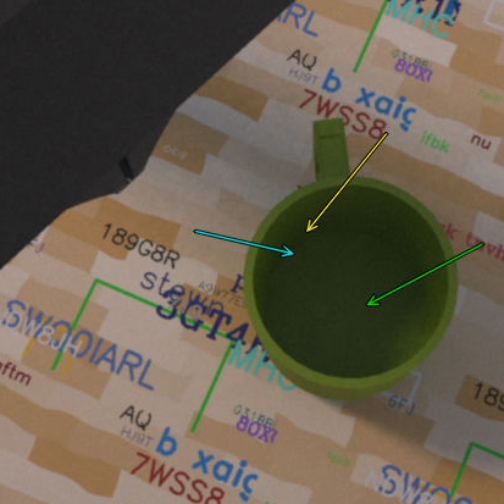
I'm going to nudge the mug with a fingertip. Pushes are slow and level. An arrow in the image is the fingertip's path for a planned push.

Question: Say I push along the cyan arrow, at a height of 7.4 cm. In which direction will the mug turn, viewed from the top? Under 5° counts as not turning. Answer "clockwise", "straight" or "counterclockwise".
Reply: straight
